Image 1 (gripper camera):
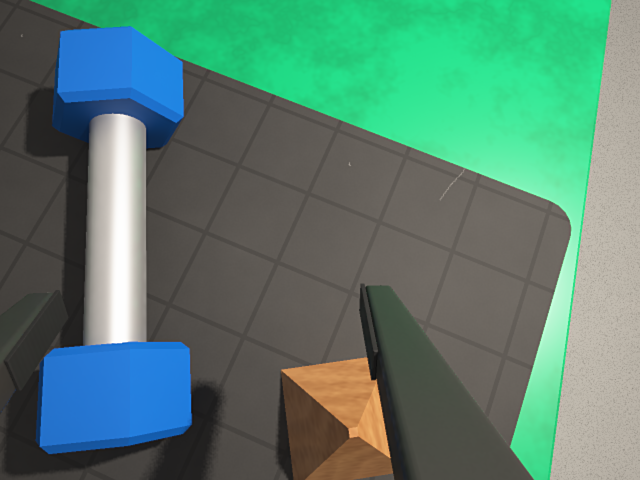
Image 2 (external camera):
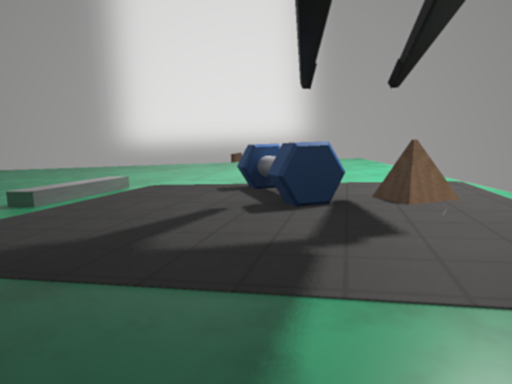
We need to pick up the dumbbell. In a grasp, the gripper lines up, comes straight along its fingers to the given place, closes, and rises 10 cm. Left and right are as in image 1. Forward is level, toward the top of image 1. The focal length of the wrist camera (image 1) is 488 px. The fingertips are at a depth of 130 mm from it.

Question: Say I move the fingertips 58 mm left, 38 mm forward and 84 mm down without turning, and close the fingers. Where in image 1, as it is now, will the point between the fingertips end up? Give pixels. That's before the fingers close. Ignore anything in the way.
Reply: (123, 242)

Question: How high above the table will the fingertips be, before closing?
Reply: 17 mm

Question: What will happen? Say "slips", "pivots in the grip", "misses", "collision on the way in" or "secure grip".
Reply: secure grip
